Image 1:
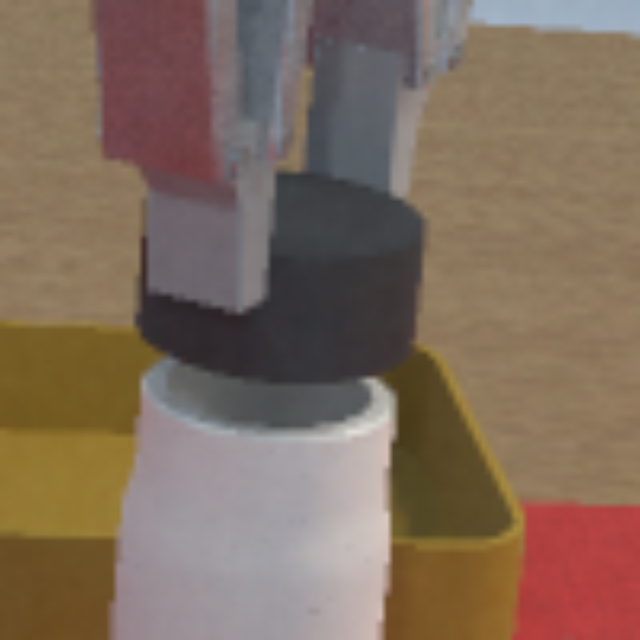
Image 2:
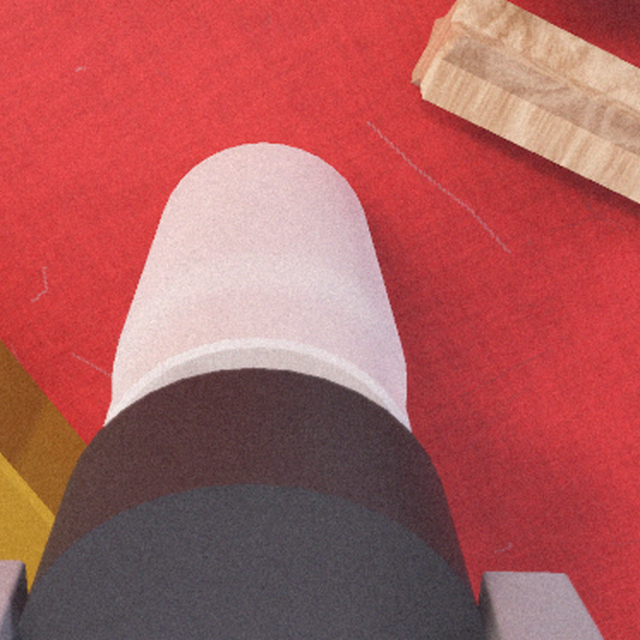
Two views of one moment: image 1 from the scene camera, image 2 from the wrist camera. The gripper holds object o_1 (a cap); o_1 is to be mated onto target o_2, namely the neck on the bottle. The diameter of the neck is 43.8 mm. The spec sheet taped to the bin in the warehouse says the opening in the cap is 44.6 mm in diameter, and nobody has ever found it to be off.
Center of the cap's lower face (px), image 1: [274, 332]
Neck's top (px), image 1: [269, 387]
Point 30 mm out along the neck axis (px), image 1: [285, 221]
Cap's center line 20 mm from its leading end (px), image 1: [285, 221]
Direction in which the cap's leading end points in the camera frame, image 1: [-0.10, 0.97, 0.22]
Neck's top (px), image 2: [257, 485]
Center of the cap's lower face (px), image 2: [255, 536]
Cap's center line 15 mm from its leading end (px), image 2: [252, 629]
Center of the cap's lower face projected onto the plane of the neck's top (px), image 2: [257, 485]
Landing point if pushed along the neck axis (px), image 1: [269, 387]
